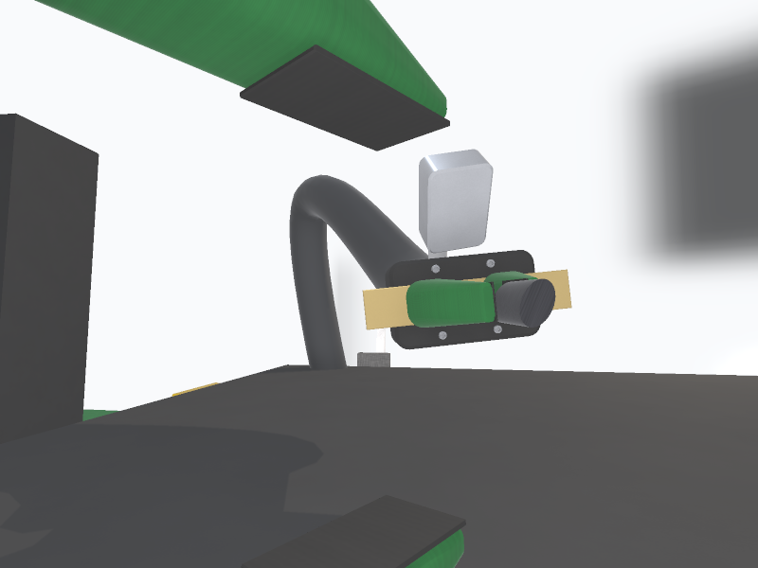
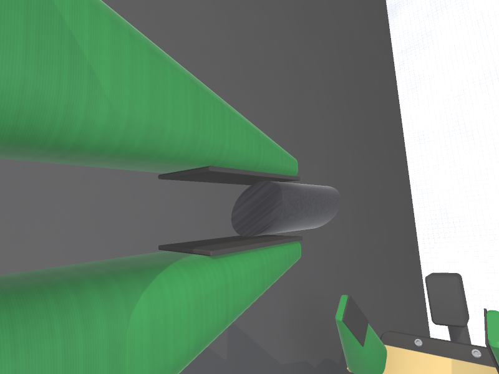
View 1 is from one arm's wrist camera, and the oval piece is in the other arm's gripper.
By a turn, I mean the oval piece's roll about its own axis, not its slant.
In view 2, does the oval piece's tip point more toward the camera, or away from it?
Away
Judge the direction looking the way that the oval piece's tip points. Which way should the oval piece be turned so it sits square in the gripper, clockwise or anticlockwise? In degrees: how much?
30 deg clockwise
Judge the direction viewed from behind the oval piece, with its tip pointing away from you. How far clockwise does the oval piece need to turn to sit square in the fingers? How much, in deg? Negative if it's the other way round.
30
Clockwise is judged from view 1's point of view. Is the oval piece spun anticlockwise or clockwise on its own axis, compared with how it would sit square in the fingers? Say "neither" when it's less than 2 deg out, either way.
Clockwise
